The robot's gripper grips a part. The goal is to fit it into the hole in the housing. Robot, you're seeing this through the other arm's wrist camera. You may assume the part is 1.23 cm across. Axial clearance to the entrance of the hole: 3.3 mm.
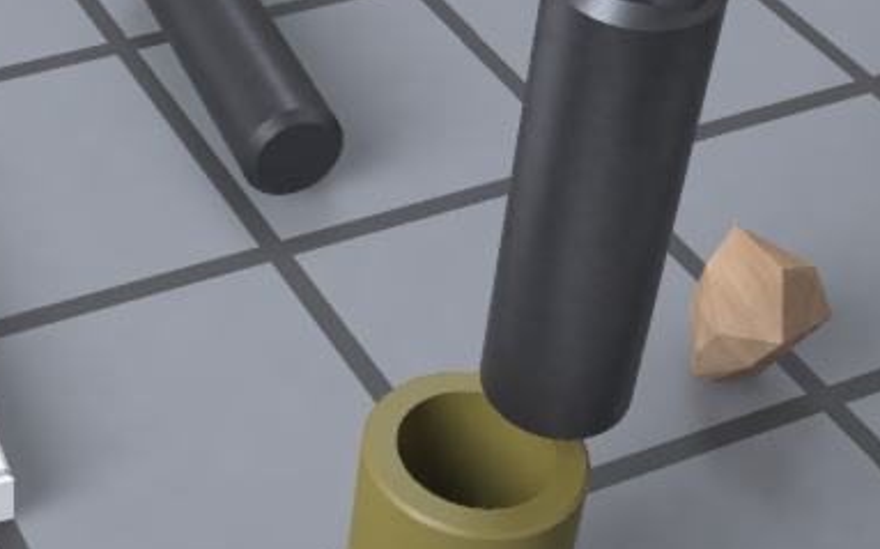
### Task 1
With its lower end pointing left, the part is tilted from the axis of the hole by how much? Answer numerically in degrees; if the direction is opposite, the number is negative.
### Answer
-0.2
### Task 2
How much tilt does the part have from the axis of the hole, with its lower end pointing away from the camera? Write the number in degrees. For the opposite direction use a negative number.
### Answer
+6.4
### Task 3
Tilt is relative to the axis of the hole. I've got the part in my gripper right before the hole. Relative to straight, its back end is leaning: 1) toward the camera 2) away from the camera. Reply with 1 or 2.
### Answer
1
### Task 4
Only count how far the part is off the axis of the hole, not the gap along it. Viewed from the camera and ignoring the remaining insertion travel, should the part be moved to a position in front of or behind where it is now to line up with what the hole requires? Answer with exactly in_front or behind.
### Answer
in_front
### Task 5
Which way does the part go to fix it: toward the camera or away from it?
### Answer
Toward the camera, 5 mm.
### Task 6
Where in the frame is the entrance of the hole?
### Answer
(476, 448)
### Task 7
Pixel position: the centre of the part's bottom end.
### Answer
(554, 389)
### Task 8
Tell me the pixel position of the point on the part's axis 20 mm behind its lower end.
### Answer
(588, 216)
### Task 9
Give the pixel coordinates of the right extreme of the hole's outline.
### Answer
(556, 466)
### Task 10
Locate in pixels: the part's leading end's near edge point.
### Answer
(545, 435)
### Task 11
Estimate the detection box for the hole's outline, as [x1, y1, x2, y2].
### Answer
[396, 391, 557, 509]
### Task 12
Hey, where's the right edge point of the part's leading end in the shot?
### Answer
(614, 402)
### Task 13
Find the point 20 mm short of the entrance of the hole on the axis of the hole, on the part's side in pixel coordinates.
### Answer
(510, 259)
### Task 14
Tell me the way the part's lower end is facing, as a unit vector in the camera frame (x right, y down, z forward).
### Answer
[-0.01, 0.76, 0.65]
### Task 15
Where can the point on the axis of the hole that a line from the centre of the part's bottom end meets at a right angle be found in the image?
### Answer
(481, 418)
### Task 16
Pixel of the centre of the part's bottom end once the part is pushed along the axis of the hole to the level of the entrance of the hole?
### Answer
(548, 418)
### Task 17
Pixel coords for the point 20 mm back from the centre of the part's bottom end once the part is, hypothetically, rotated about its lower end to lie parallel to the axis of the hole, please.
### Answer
(593, 197)
